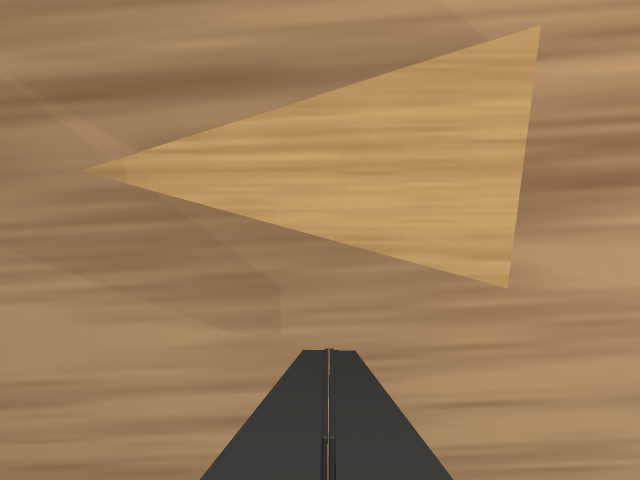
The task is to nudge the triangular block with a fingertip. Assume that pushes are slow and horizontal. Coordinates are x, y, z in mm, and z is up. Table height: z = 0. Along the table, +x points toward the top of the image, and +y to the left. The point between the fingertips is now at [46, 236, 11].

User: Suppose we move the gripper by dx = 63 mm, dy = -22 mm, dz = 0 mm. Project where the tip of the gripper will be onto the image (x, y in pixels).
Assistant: [435, 115]

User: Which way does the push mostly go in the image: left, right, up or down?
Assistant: up

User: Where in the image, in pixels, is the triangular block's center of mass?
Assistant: [367, 158]

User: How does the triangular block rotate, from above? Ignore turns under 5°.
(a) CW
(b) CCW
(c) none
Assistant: b

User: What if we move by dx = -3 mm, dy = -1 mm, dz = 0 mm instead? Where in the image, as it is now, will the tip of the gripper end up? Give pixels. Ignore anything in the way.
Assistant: [334, 380]
